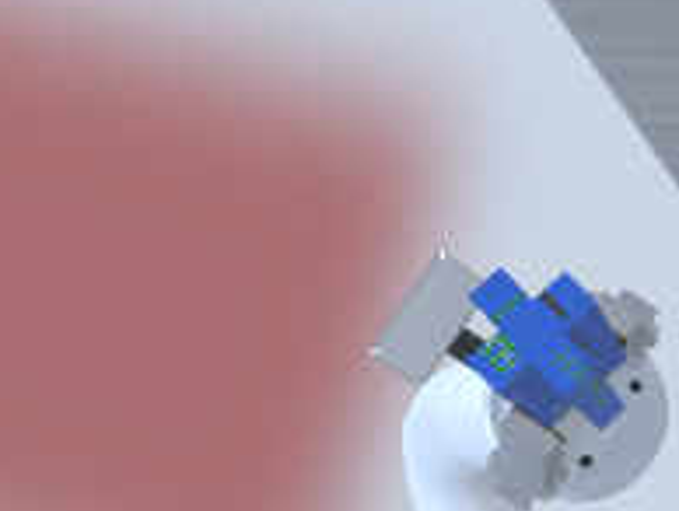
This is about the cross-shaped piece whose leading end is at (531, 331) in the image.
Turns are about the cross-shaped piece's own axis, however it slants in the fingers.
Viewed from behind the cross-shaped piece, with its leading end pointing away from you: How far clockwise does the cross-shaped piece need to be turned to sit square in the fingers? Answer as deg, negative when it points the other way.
14

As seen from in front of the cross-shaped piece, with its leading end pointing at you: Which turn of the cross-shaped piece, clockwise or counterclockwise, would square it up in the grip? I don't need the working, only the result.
Counterclockwise
